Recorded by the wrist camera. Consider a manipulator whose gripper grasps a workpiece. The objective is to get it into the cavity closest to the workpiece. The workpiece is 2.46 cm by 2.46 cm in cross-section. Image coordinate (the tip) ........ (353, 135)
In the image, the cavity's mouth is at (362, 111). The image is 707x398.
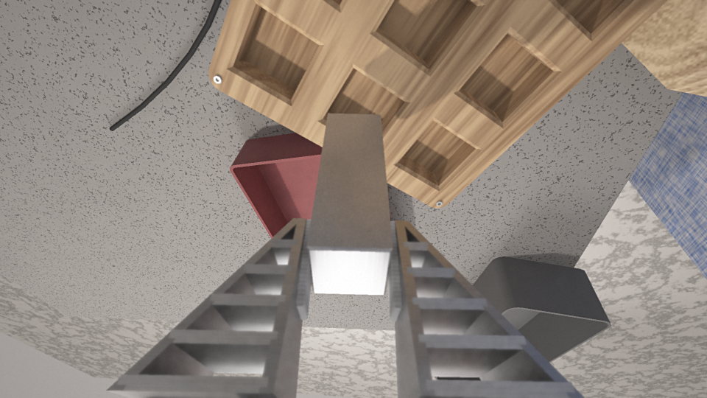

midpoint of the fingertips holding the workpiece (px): (350, 229)
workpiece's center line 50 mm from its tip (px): (351, 207)
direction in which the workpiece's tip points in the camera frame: [0.02, -0.68, 0.73]
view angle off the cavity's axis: 23 degrees
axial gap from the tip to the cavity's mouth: 20.3 mm
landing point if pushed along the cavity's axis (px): (355, 118)
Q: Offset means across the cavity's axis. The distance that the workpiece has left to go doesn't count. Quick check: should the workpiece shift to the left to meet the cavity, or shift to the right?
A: It should shift to the right.
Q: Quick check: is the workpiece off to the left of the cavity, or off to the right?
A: It's off to the left.
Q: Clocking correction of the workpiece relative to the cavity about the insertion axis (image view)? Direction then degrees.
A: CW 31 deg
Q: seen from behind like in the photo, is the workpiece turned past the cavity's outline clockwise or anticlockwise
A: anticlockwise
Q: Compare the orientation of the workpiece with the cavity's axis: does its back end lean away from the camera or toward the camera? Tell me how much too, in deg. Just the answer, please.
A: away, 4 degrees
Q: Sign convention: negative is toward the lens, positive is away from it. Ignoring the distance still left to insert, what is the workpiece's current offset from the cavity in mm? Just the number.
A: 3.9
